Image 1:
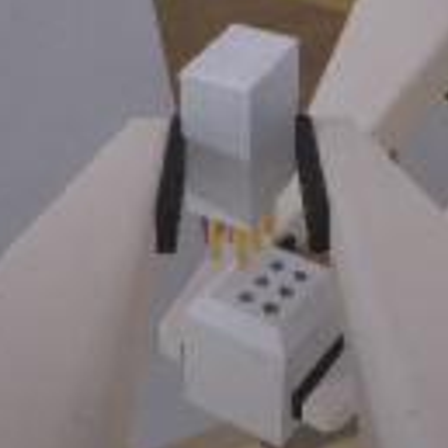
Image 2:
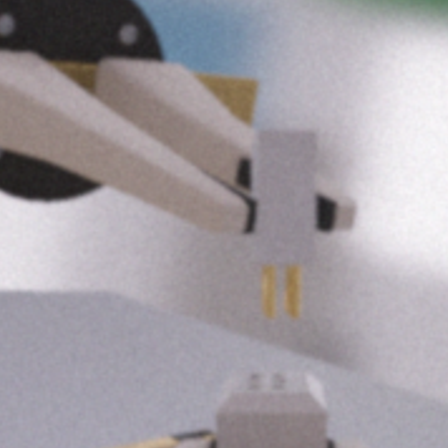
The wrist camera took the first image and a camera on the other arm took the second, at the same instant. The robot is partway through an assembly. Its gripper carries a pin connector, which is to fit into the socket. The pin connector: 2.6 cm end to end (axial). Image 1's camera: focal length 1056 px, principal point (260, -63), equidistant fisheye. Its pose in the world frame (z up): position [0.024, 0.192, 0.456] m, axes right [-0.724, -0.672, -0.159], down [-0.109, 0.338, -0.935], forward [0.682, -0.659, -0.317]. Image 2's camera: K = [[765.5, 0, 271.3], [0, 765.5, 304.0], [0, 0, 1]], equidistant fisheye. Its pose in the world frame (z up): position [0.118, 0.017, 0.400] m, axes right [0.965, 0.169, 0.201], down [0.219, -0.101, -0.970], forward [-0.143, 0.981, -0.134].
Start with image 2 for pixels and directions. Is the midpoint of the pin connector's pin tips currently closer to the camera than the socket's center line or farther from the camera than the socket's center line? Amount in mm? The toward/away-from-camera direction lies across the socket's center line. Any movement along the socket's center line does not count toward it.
farther, 4 mm
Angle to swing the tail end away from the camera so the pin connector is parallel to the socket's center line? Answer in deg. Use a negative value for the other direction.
0
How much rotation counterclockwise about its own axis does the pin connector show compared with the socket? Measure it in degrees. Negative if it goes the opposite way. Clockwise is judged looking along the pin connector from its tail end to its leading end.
5
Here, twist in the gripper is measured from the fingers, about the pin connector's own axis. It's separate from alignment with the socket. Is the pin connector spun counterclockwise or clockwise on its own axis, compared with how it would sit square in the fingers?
clockwise
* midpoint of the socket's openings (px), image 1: (274, 285)
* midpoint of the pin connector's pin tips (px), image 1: (242, 244)
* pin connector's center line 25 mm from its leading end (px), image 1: (240, 63)
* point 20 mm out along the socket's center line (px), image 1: (278, 158)
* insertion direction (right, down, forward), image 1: [-0.01, 0.91, 0.42]
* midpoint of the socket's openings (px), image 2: (266, 381)
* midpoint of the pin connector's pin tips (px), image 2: (280, 313)
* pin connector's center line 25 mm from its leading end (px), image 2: (282, 140)
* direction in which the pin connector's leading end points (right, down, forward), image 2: [-0.02, 0.99, 0.14]
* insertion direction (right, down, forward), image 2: [0.00, 0.99, 0.14]
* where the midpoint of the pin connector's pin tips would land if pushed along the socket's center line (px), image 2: (280, 374)
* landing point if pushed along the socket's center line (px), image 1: (242, 298)
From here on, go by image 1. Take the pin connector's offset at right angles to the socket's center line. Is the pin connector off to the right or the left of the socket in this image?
The left
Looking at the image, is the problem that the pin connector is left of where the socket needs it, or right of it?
It's left of it.
